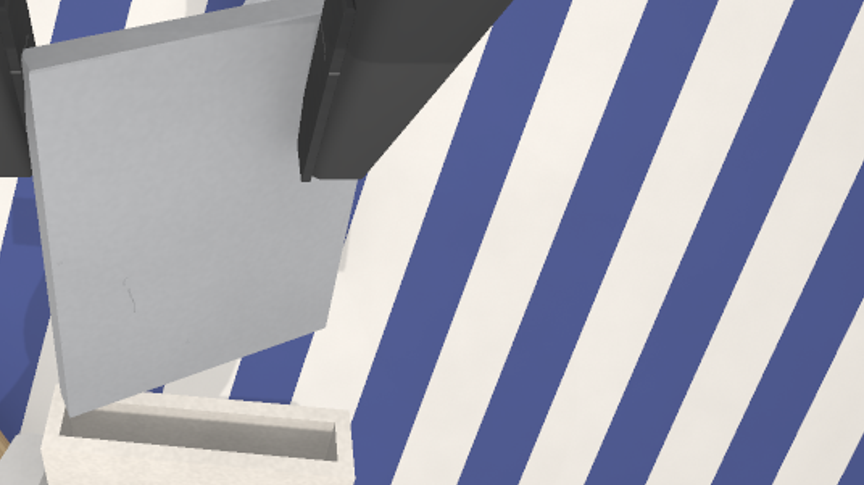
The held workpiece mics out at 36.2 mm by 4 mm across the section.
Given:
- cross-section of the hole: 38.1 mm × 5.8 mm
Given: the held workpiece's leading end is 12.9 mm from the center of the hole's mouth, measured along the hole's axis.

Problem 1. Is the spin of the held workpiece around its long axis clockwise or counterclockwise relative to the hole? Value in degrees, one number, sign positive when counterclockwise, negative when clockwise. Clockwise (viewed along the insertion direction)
28

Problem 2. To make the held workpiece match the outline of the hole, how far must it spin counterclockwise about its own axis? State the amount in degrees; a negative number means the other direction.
-28

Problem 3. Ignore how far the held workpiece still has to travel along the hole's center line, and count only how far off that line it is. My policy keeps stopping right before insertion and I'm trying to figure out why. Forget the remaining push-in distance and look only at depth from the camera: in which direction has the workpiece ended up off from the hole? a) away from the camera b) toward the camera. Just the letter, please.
a

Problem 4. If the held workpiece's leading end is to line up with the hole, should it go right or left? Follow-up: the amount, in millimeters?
0.4 mm right

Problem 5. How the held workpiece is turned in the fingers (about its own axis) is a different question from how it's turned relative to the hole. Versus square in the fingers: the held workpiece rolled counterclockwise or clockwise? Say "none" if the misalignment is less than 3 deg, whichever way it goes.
counterclockwise

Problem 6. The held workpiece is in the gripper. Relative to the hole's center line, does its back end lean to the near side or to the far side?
far side

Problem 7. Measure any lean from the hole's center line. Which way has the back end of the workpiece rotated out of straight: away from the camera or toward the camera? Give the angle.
Away from the camera, 2°
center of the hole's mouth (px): (197, 429)
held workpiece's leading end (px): (198, 359)
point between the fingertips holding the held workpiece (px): (174, 155)
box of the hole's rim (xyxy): [58, 398, 337, 461]
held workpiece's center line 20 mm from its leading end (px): (204, 252)
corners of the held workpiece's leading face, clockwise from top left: (60, 393), (310, 307), (325, 328), (70, 419)
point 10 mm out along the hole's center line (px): (199, 388)
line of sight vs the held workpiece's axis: 37 deg
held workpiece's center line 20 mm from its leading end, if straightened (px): (202, 257)
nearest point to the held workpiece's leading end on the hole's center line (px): (200, 376)
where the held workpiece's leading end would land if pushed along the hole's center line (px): (196, 412)
